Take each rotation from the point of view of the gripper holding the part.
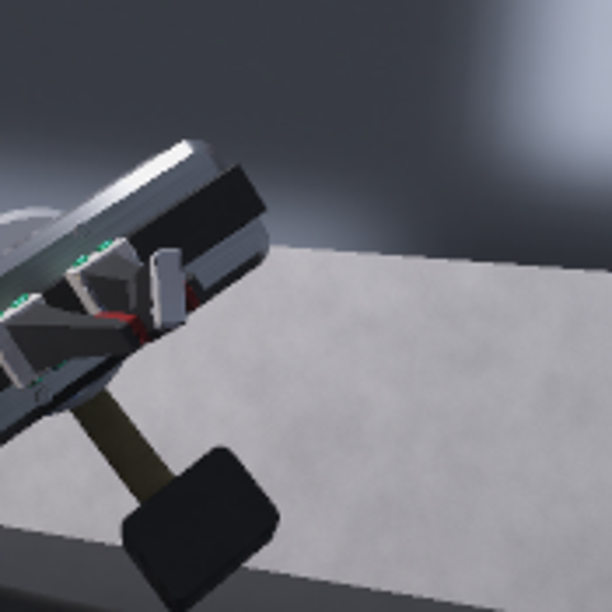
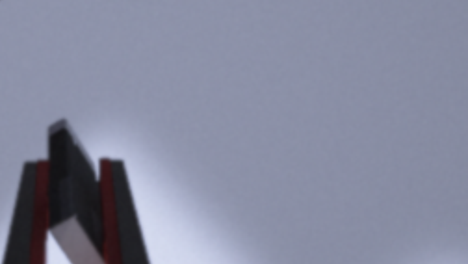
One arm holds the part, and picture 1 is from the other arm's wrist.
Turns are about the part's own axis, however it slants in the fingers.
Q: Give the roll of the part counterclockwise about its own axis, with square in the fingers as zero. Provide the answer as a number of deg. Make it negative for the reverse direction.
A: 29
